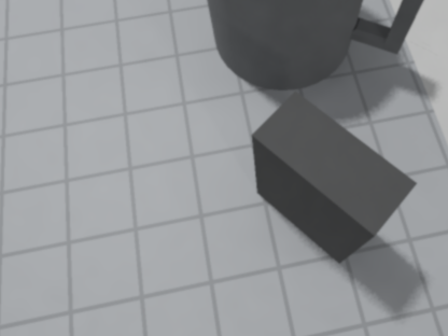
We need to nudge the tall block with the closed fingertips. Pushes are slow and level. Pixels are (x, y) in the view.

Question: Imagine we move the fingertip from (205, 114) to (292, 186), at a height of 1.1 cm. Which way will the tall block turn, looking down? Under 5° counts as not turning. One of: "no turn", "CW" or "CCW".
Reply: no turn
